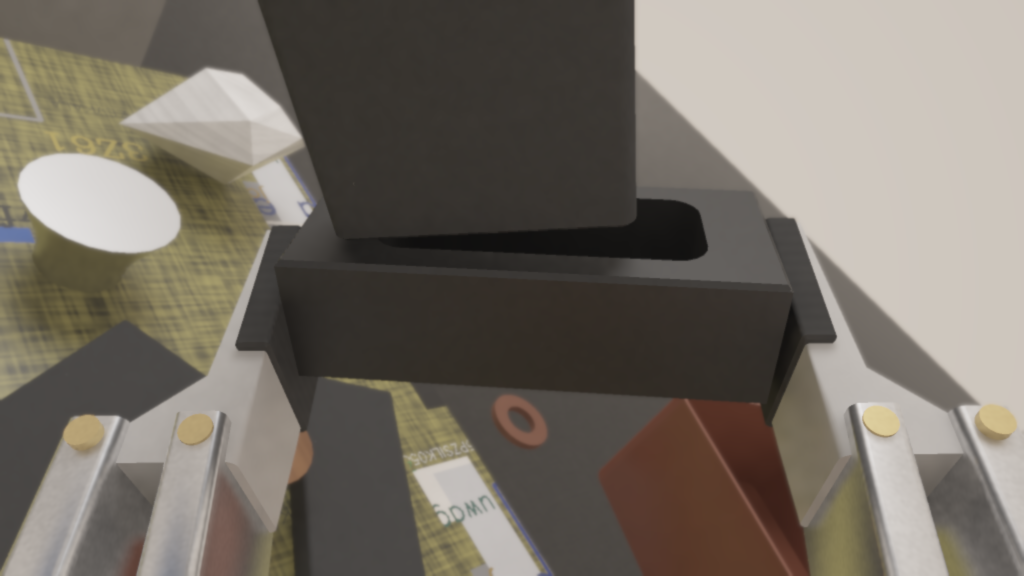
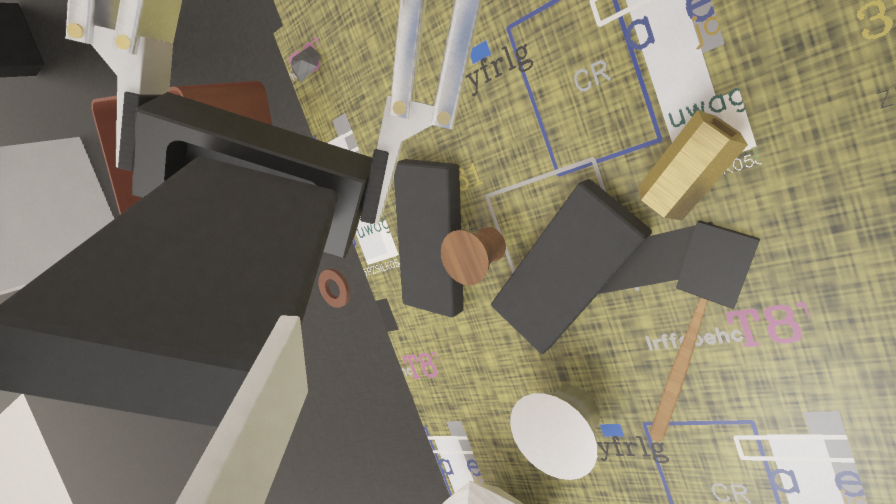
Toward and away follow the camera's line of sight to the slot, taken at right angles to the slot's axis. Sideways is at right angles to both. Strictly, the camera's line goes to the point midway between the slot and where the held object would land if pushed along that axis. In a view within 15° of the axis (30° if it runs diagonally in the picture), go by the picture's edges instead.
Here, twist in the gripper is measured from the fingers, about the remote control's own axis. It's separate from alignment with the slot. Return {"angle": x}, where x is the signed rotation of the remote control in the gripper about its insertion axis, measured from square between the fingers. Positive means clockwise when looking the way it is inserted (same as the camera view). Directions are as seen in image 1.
{"angle": 15}
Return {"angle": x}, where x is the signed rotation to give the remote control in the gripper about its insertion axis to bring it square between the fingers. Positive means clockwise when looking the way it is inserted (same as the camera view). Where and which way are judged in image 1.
{"angle": -15}
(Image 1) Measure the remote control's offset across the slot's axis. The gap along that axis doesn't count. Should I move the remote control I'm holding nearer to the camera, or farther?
I should move it farther.
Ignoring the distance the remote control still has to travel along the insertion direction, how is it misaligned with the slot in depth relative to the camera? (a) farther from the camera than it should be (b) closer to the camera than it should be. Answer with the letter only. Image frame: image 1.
b
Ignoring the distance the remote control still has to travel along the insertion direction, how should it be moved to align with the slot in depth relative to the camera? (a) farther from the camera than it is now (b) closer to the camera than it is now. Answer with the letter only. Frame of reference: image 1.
a
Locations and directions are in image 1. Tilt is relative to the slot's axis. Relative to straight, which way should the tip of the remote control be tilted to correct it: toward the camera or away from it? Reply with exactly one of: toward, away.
toward
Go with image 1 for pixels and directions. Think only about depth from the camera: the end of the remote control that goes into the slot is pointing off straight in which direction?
Away from the camera
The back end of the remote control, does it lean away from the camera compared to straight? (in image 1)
No
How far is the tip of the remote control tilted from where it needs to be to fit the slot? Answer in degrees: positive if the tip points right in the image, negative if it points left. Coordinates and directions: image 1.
+6°
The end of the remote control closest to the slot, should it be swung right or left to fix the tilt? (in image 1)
It should be swung left.
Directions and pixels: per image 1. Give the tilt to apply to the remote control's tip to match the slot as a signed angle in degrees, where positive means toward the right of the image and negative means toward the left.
-6°
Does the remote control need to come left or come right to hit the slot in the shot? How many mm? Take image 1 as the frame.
Right, 8.9 mm
